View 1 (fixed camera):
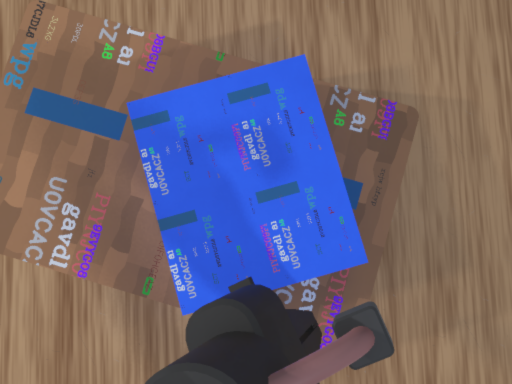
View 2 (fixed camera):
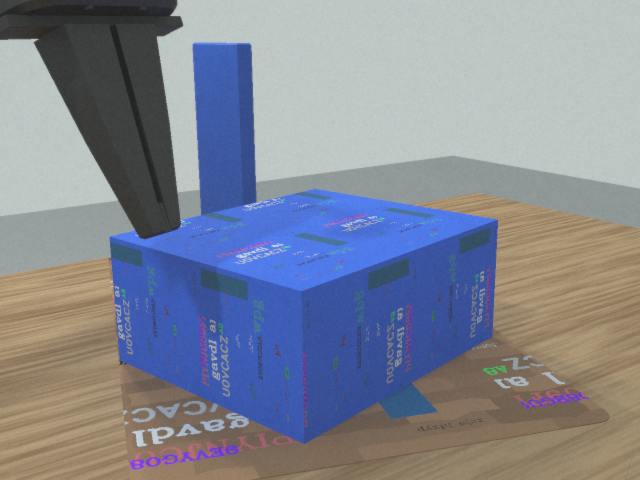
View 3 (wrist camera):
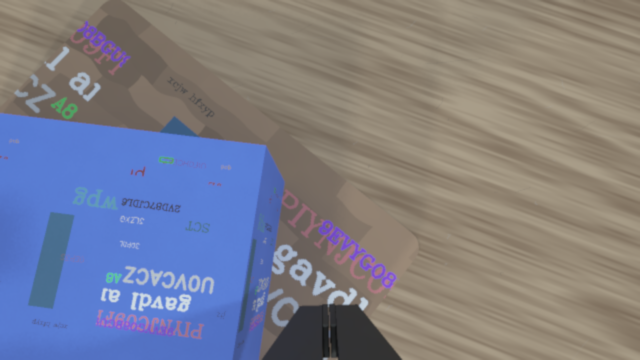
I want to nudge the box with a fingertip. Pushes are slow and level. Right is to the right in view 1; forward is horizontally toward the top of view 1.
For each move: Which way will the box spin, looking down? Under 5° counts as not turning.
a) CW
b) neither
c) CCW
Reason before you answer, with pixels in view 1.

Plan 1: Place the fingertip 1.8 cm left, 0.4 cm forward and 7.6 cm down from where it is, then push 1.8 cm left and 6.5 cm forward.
Center of mass: (246, 188)
Path: (285, 314) to (265, 244)
Looking along the push, its line passes 0.3 cm right of the center of mass.
That leaves almost no lever to turn it.
Answer: b
